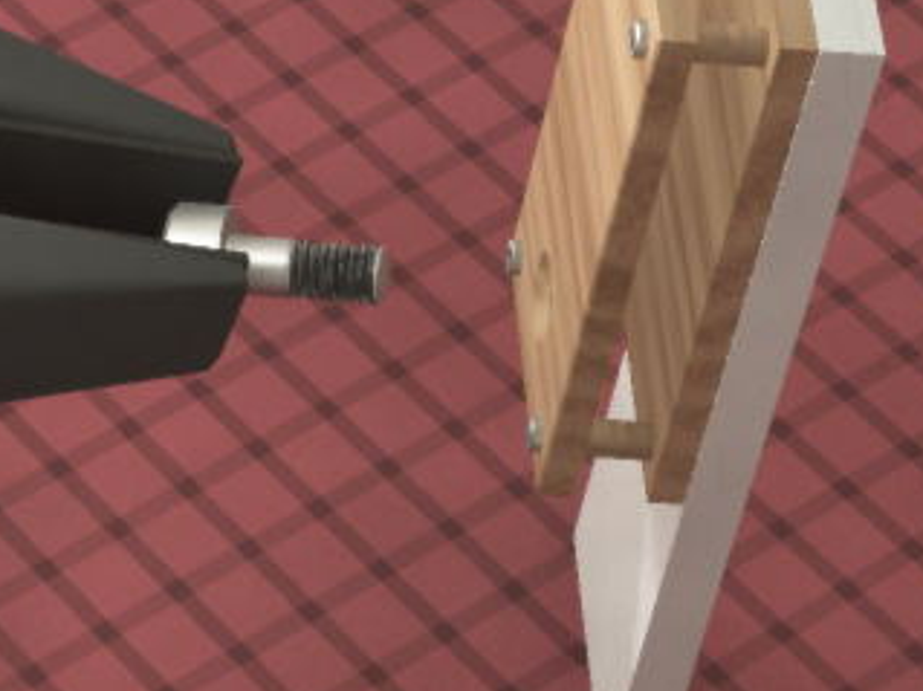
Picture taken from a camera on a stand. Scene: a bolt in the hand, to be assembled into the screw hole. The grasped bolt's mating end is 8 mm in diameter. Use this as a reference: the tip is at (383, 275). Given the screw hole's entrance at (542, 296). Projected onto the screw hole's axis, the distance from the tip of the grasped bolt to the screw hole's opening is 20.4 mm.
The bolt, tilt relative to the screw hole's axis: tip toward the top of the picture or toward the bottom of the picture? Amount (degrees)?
1° down

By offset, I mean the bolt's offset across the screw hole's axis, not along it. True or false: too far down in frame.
False

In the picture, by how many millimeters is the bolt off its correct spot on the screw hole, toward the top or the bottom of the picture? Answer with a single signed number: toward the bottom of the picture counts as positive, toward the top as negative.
-1.4 mm

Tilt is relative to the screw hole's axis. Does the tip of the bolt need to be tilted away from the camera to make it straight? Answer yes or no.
yes

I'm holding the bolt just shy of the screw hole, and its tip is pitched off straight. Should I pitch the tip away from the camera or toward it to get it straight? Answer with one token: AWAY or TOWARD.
AWAY

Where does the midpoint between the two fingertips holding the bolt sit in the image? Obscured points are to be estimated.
(228, 252)

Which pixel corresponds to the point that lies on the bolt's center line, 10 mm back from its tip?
(307, 270)

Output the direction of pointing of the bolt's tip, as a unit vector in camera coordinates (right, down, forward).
[0.94, 0.04, -0.35]

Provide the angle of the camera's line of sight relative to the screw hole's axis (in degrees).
79

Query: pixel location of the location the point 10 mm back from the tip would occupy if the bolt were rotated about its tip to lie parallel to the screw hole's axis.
(306, 271)

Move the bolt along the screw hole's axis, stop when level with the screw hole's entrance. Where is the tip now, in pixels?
(541, 286)
